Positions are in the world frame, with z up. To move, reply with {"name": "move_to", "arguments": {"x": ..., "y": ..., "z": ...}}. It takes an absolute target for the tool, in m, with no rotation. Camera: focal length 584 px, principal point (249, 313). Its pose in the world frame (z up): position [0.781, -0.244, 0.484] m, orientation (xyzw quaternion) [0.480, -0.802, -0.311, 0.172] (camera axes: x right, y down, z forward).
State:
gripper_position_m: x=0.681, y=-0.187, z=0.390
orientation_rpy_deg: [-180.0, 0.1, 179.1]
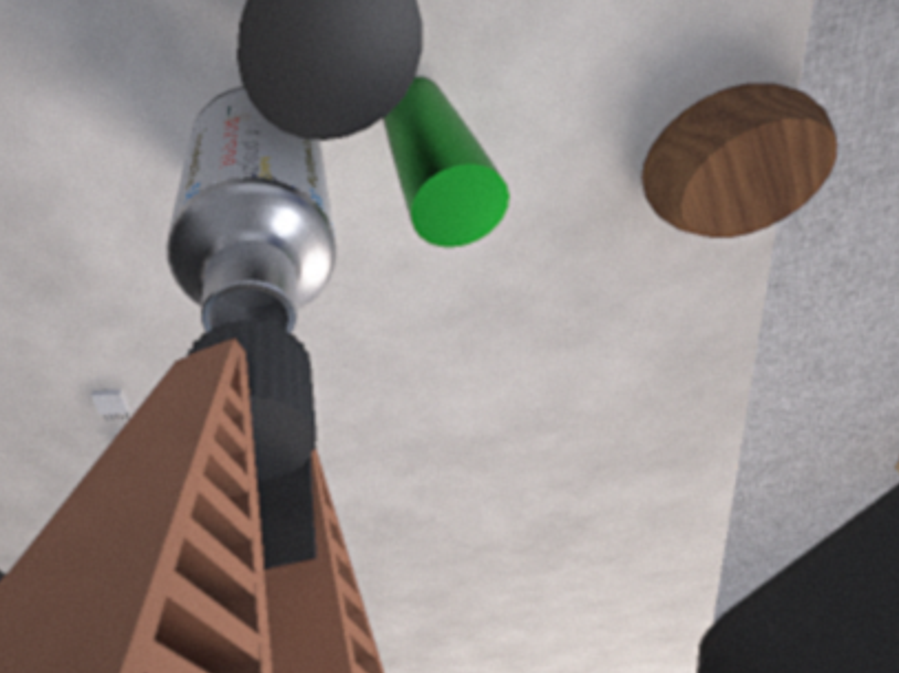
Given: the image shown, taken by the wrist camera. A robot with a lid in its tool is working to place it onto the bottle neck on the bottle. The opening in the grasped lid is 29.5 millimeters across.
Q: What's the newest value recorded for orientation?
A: [-180.0, 0.1, 179.1]
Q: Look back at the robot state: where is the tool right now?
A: x=0.681, y=-0.187, z=0.390
